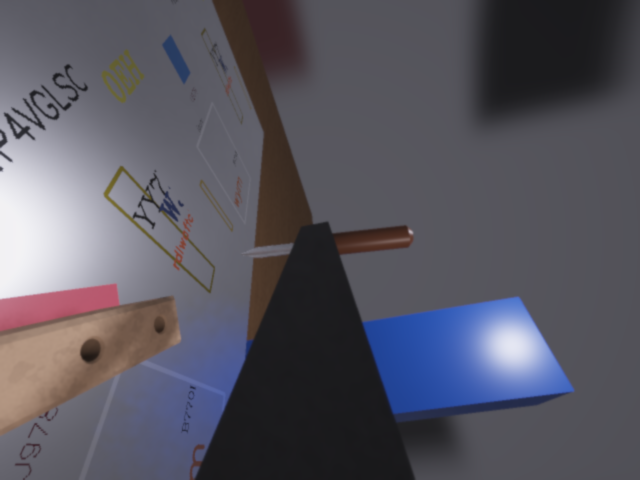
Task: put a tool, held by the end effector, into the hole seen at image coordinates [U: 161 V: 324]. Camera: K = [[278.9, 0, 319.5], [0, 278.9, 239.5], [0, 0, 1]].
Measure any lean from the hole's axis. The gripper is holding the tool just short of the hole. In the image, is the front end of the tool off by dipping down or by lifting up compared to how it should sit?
up
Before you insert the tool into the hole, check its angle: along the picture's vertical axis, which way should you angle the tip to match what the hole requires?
Down
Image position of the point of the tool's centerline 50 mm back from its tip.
(351, 242)
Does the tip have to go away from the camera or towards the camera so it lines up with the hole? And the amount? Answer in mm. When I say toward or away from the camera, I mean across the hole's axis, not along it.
towards, 27.1 mm
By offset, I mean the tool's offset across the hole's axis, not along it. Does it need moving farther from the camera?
No.
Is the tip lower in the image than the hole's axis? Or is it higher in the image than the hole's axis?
higher
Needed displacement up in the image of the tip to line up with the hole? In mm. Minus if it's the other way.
-21.6
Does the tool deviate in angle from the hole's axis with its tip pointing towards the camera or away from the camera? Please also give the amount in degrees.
towards, 4°
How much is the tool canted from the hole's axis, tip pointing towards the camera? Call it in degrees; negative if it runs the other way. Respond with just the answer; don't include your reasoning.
+4
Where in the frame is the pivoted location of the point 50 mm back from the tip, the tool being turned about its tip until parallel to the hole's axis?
(350, 233)
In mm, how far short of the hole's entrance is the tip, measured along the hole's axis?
22.6 mm
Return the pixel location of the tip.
(241, 254)
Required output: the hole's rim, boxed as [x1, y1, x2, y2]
[155, 315, 166, 332]
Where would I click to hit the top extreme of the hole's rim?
(159, 316)
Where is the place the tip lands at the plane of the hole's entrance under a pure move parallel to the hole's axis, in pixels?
(194, 263)
